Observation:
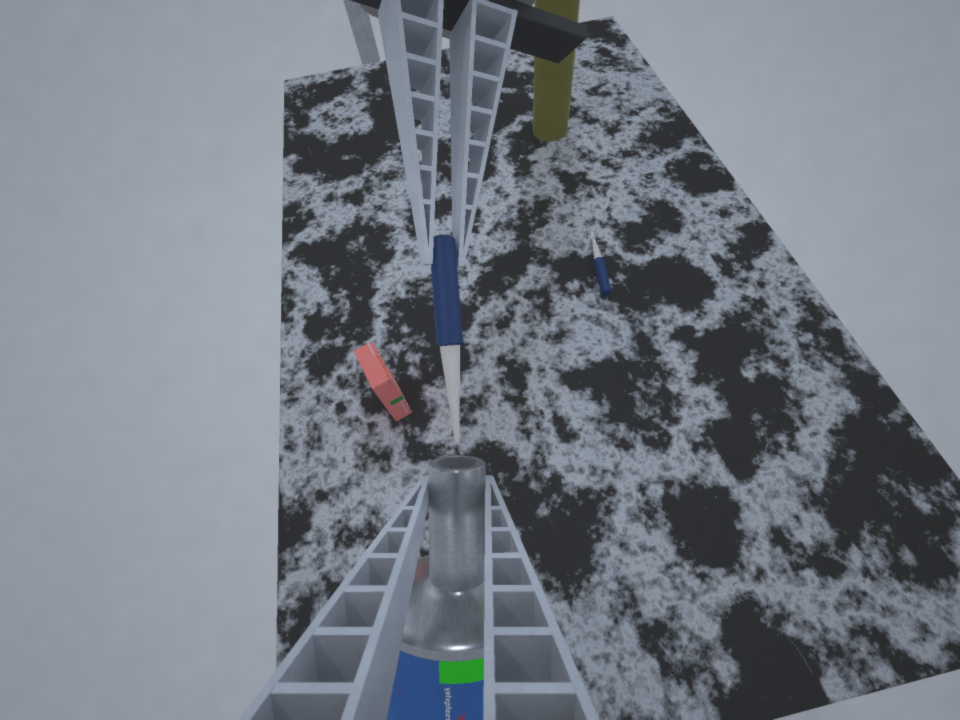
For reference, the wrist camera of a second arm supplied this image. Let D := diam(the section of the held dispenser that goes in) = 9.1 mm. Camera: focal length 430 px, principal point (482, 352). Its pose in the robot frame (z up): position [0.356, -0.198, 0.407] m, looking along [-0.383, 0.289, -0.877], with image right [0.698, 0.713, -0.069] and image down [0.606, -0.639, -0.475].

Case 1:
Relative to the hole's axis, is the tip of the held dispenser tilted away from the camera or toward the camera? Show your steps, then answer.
If it were straight, the held dispenser would be seen about 77° from end-on
It's seen about 80° from end-on
Its tail end leans 80 - 77 = 3° away from the camera, so its tip points toward the camera
Answer: toward
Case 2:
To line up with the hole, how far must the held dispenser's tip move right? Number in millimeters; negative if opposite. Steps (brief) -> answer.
Tip at (457, 442), hole at (456, 462)
Gap along the axis ≈ 1.8 mm
Pushed straight in, it lands at (457, 446)
Its miss has a component of 0.4 px right
Scale that way ≈ 2.43 px/mm
Offset = 0.4 / 2.43 = 0.2 mm
Answer: -0.2
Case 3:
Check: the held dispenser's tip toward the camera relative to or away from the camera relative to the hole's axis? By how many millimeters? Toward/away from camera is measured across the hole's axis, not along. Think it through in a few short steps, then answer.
Tip at (457, 442), hole at (456, 462)
Gap along the axis ≈ 1.8 mm
Pushed straight in, it lands at (457, 446)
Its miss has a component of 16.4 px away from the camera
Scale that way ≈ 0.63 px/mm
Offset = 16.4 / 0.63 = 26.0 mm
Answer: 26.0 mm away
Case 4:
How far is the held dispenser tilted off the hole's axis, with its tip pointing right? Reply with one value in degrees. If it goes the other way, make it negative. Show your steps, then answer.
Tip at (457, 442)
50 mm back along its center line: (448, 329)
If it were straight, that would be at (456, 329)
The difference has a component of 7.3 px left
At about 2.27 px/mm, that's 7.3 / 2.27 = 3.2 mm
Its tail end leans asin(3.2 / 50) = 4° that way, so its tip points right
Answer: 4
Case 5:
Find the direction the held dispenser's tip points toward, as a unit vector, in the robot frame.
[0.66, -0.59, -0.46]
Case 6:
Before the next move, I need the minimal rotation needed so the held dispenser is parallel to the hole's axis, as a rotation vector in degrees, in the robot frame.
[0, 3, -4]
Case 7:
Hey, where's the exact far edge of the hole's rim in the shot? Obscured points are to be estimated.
(456, 457)
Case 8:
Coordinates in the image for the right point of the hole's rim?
(477, 462)
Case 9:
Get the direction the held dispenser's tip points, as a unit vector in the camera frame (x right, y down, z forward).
[0.08, 1.00, -0.02]
